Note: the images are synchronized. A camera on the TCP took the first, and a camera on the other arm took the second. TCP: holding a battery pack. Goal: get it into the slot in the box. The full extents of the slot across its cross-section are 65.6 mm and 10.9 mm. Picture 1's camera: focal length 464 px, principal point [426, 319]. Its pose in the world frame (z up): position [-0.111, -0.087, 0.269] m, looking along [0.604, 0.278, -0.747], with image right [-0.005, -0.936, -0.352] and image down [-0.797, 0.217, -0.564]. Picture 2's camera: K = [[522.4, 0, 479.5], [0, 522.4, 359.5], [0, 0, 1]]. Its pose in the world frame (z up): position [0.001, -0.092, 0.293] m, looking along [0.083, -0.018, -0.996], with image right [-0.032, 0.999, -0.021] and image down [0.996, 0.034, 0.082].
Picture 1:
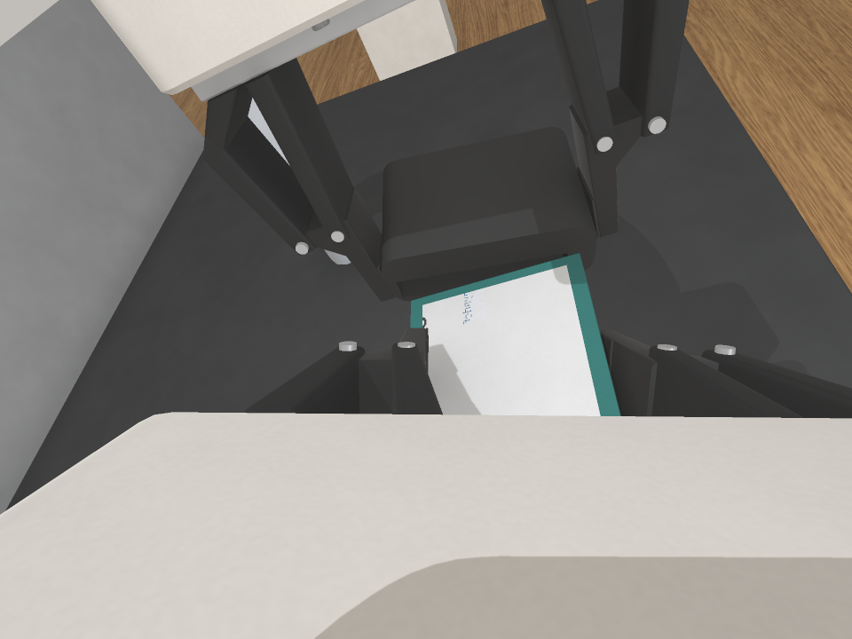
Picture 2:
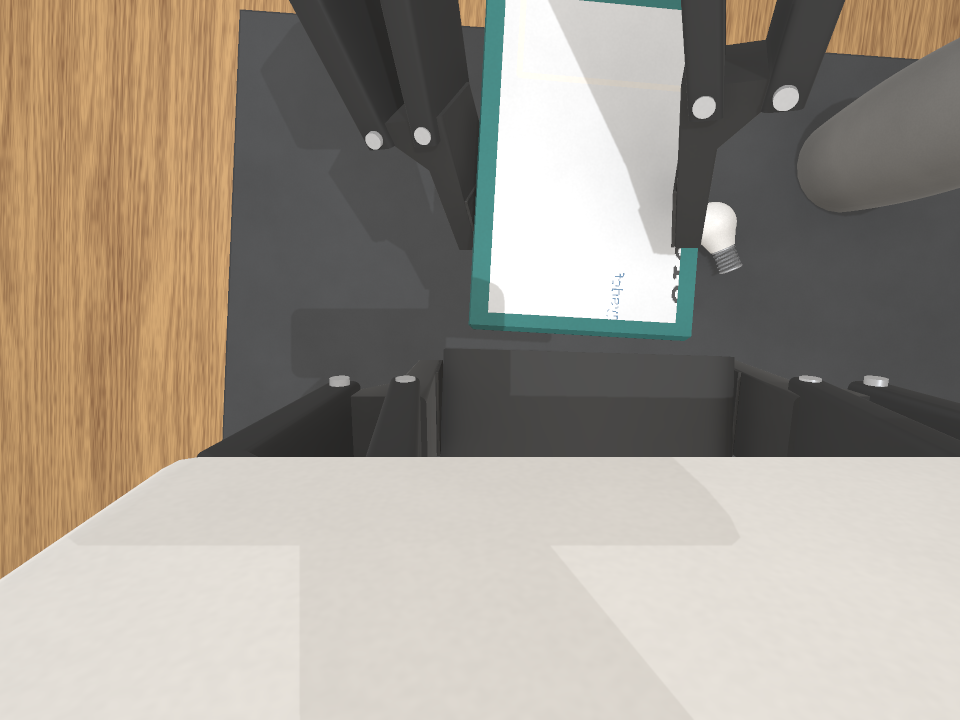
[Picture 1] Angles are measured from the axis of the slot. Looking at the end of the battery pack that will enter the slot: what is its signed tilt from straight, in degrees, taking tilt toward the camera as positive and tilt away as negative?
-3.6°
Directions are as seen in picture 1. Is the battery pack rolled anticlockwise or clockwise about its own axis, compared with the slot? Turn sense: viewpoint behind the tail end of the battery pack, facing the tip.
Anticlockwise
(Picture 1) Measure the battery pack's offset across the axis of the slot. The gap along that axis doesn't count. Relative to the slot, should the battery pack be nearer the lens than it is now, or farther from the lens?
Farther
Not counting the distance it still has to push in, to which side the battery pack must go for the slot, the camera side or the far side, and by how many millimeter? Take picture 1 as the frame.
To the far side, 2.0 mm.
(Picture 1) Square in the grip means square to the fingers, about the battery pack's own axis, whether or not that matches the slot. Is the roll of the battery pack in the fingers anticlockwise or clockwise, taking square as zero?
Anticlockwise
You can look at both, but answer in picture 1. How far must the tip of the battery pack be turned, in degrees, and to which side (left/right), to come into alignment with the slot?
1.9 degrees, left
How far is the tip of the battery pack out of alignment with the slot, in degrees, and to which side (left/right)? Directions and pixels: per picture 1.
1.9 degrees, right
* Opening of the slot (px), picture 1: [480, 276]
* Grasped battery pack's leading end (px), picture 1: [493, 283]
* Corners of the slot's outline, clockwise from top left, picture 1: [395, 282], [567, 253], [566, 270], [403, 297]
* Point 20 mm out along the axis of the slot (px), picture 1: [486, 320]
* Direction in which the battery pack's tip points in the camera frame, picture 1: [0.01, -0.82, 0.57]
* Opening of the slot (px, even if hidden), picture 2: [591, 354]
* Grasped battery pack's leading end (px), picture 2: [577, 335]
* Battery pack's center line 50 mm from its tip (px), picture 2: [588, 164]
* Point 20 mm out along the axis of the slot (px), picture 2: [593, 288]
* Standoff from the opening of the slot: 0.0057 m
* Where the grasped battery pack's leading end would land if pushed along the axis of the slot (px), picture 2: [576, 354]
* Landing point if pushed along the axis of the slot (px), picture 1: [492, 271]
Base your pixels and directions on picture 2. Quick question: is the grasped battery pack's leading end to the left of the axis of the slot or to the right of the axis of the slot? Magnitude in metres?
Left, 0.0044 m
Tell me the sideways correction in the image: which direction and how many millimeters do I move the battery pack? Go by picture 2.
Right, 4.4 mm
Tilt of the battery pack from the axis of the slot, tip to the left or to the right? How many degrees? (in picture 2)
Left, 2.0°
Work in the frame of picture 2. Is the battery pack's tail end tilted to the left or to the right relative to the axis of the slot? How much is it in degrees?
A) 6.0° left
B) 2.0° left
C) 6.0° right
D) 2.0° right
D
